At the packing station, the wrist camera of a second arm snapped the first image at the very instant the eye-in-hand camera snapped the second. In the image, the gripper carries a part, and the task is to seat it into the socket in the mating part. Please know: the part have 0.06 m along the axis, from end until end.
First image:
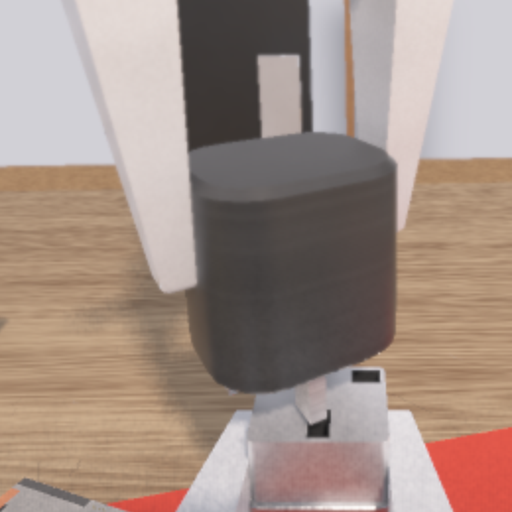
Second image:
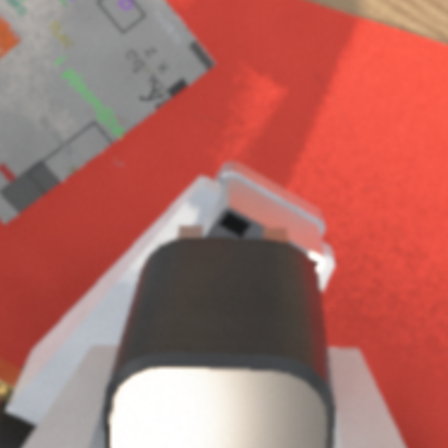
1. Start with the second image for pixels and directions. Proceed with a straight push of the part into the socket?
Not yet. Twist the part 31° clockwise, as seen from its back end. Shift the part 5.0 mm to the right and 2.9 mm further from the camera. Then push it straight in.
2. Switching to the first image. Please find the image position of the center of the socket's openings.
(320, 401)
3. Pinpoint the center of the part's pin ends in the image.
(296, 394)
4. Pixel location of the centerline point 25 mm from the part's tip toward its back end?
(292, 302)
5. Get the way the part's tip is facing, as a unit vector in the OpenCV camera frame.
[0.01, 0.95, 0.31]
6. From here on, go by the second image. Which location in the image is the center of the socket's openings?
(251, 269)
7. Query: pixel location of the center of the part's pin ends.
(232, 263)
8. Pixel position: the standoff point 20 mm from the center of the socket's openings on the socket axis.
(249, 317)
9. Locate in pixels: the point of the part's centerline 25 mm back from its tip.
(228, 324)
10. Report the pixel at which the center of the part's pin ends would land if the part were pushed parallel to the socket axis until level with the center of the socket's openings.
(233, 259)
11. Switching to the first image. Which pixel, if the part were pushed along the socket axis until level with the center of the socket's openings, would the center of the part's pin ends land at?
(297, 400)
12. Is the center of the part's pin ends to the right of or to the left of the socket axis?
Left
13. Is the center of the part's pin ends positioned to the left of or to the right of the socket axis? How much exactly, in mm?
Left, 5.7 mm
